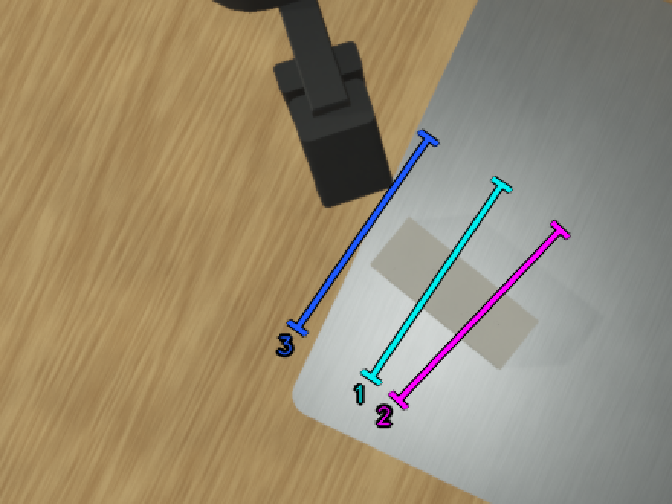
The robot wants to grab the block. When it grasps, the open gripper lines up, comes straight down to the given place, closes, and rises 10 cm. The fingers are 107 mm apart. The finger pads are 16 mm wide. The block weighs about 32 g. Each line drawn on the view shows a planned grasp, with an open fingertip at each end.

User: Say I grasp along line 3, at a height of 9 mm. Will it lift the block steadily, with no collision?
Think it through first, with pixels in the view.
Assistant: Open fingertips: [297, 328] and [428, 137]
Way in: clear.
Between the pads: nothing. They close 3 mm to the side of it.
Answer: No
